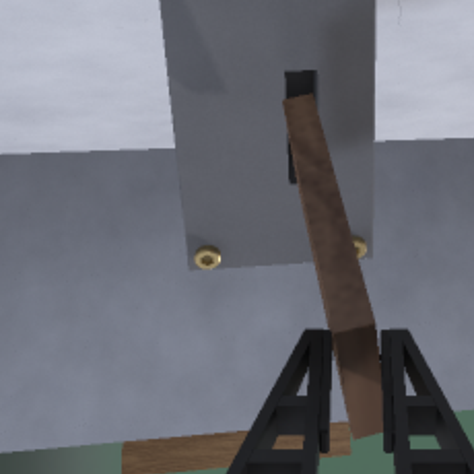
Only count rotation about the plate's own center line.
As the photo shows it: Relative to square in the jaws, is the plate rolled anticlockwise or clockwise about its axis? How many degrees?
5° anticlockwise
